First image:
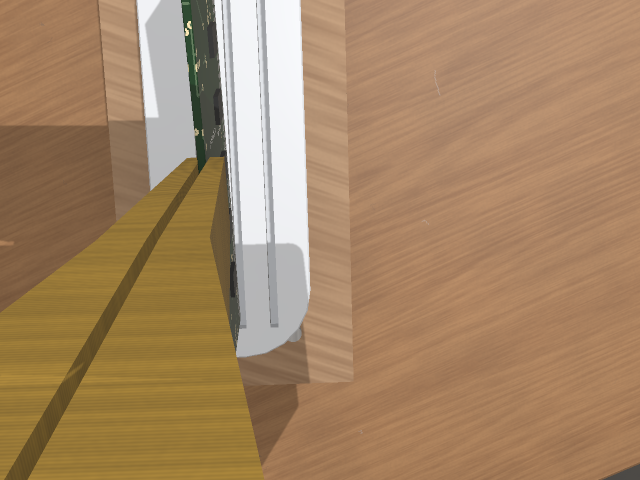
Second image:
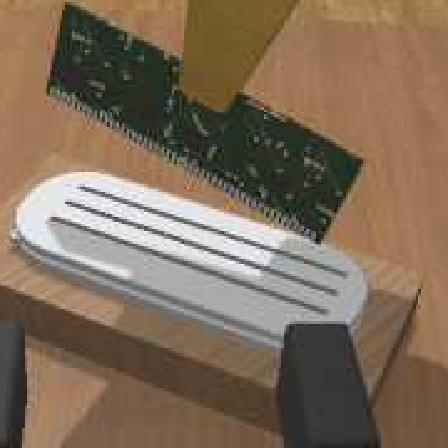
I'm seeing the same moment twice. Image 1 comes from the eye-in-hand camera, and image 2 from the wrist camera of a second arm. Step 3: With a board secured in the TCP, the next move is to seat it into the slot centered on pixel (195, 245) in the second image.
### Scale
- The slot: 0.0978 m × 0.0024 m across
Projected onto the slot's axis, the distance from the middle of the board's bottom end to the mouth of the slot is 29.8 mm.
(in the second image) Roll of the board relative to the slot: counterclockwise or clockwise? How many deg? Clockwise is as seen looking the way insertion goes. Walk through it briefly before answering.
Across its leading end, its midline runs from [53, 95] to [312, 240]
Matched to the slot, that would run from [53, 95] to [312, 240]
So it's rolled about 0°
So: 0°
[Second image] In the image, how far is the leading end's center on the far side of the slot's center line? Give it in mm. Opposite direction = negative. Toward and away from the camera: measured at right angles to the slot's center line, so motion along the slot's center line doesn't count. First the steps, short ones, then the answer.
Leading end at [179, 165], slot at [195, 245]
Gap along the axis ≈ 29.8 mm
Pushed straight in, it lands at [178, 239]
Its miss has a component of 5.7 px to the far side
Scale that way ≈ 2.06 px/mm
Offset = 5.7 / 2.06 = 2.8 mm
So: 2.8
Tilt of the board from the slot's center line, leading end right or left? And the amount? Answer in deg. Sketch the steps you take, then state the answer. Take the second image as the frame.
Leading end at [179, 165]
20 mm back along its center line: [197, 117]
If it were straight, that would be at [180, 110]
The difference has a component of 16.7 px right
At about 3.45 px/mm, that's 16.7 / 3.45 = 4.8 mm
Its tail end leans asin(4.8 / 20) = 14° that way, so its leading end points left
So: 14° left
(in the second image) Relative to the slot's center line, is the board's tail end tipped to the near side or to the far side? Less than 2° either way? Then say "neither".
Near side
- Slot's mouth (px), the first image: [233, 158]
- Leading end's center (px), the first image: [222, 142]
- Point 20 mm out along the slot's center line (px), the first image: [226, 164]
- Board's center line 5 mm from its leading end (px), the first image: [220, 149]
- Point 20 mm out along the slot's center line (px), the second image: [196, 196]
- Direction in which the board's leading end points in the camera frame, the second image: [-0.21, 0.63, 0.75]
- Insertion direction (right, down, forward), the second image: [0.03, 0.74, 0.67]
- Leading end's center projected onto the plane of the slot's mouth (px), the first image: [233, 136]
